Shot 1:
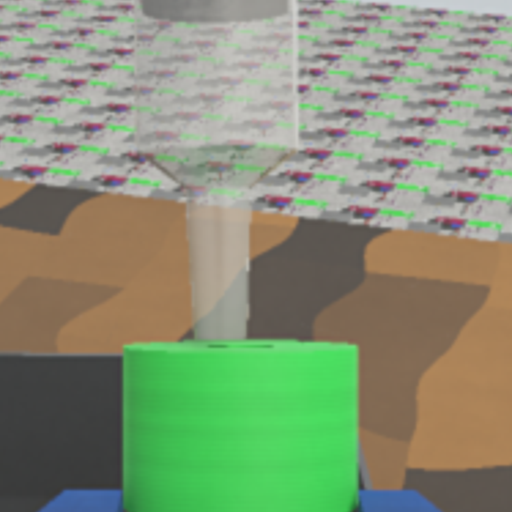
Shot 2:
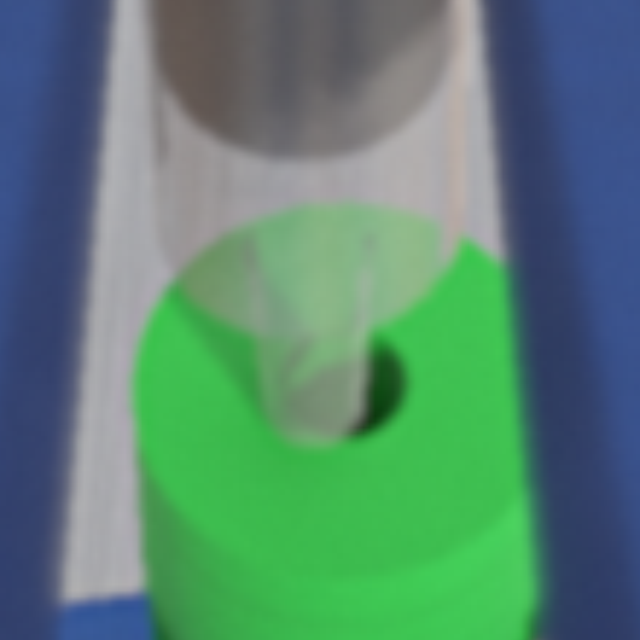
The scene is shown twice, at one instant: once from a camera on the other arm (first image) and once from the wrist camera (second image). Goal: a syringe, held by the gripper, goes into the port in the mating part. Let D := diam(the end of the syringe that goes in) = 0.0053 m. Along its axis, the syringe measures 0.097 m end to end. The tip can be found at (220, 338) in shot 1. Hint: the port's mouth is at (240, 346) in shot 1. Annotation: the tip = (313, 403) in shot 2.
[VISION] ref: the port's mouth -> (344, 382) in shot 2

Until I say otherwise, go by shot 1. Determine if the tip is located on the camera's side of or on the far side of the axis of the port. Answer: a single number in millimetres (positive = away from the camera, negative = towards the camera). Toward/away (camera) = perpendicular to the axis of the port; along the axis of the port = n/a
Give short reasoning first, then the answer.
Shot 1: tip at (220, 338), port at (240, 346)
Shot 2: tip at (313, 403), port at (344, 382)
Let g be the gap along the axis, d the offset away from shot 1's camera, and s the offset to the right in shot 1
s ≈ -1.6 mm
In shot 1 it looks 0.6 mm out along the axis: 1.0 g + 0.05 d = 0.6
In shot 2 it looks -0.9 mm out along the axis: 0.53 g + 0.84 d + 0.13 s = -0.9
Solving: g = 0.7 mm, d = -1.2 mm
Answer: -1.2
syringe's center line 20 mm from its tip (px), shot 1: (216, 92)
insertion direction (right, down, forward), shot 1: [0.00, 1.00, 0.06]
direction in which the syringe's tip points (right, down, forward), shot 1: [0.02, 1.00, 0.06]
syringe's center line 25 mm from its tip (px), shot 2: (304, 59)
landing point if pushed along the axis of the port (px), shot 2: (313, 411)
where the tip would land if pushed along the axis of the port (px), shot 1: (220, 347)
